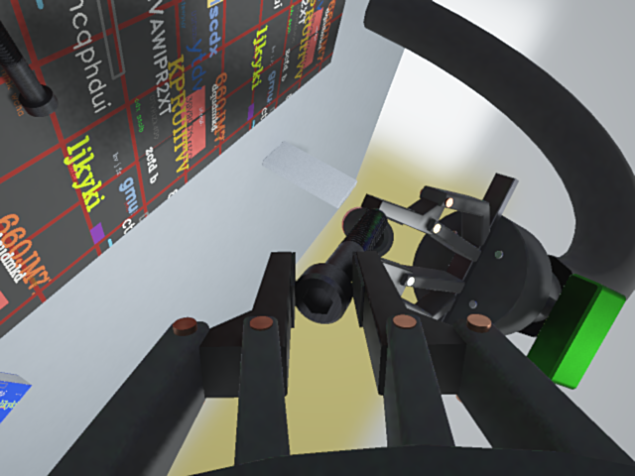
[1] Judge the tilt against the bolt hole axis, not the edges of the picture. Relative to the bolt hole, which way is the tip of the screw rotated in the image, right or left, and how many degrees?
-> Right, 22 degrees
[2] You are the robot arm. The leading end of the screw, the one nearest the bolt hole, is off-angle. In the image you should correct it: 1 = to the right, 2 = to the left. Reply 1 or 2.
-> 2
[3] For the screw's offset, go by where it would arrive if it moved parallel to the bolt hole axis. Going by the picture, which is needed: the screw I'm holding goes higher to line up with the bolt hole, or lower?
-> lower
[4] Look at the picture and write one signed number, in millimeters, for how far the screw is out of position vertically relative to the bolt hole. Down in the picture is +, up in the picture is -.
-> -11.5 mm
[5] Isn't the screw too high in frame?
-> Yes
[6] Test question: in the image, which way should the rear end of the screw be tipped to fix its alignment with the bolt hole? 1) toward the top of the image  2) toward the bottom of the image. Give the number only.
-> 1
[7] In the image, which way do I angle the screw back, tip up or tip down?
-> Tip down
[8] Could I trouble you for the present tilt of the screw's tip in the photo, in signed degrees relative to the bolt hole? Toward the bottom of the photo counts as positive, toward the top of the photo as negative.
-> -14°
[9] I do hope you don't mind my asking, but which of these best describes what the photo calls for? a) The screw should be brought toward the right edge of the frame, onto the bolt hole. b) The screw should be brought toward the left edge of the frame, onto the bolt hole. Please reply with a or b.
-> a
